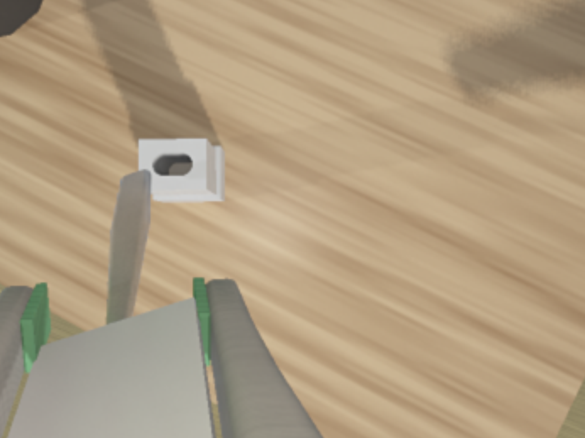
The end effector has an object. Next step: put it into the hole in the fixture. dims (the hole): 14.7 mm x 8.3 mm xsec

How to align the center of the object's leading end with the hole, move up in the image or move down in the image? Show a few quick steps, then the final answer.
Leading end at [136, 175], hole at [172, 164]
Gap along the axis ≈ 7.2 mm
Pushed straight in, it lands at [140, 177]
Its miss has a component of 12.3 px down in the image
Scale that way ≈ 2.77 px/mm
Offset = 12.3 / 2.77 = 4.4 mm
Final answer: Up
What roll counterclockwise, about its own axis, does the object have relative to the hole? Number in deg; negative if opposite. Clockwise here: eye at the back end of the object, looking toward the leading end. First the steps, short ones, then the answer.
Across its leading end, its midline runs from [127, 178] to [145, 172]
Matched to the hole, that would run from [126, 175] to [145, 175]
So it's rolled about 17° counterclockwise
Final answer: 17
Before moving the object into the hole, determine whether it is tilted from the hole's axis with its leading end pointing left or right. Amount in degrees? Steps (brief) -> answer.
Leading end at [136, 175]
50 mm back along its center line: [130, 225]
If it were straight, that would be at [94, 160]
The difference has a component of 32.7 px right
At about 3.63 px/mm, that's 32.7 / 3.63 = 9.0 mm
Its back end leans asin(9.0 / 50) = 10° that way, so its leading end points left
Final answer: Left, 10°
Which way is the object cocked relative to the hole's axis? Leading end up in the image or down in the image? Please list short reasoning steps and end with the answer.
Leading end at [136, 175]
50 mm back along its center line: [130, 225]
If it were straight, that would be at [94, 160]
The difference has a component of 64.7 px down in the image
At about 3.73 px/mm, that's 64.7 / 3.73 = 17.3 mm
Its back end leans asin(17.3 / 50) = 20° that way, so its leading end points up in the image
Final answer: Up
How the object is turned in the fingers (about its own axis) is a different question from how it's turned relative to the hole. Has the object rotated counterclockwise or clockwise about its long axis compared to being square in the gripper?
Counterclockwise
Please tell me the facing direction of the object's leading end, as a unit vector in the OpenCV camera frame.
[-0.05, -0.26, 0.96]
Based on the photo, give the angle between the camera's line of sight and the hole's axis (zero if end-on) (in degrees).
11°
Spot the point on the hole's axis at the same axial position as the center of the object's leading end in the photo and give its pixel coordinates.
[169, 162]
